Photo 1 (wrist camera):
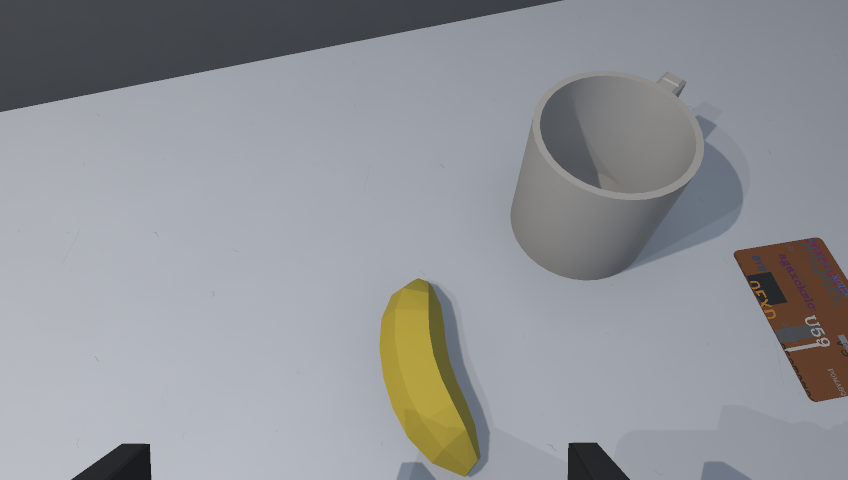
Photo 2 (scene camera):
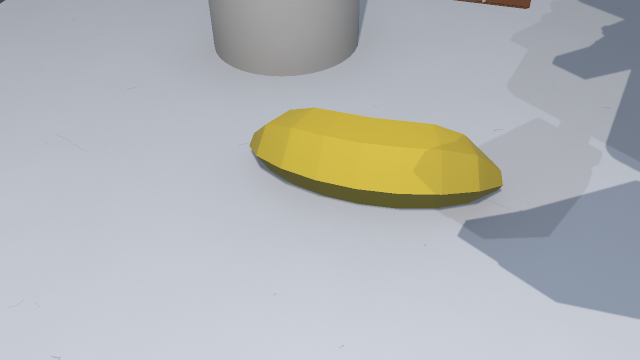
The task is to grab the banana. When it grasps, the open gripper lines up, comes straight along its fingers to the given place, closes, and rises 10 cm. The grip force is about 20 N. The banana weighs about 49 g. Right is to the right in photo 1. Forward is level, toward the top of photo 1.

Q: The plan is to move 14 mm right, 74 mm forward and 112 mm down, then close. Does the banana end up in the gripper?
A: Yes.
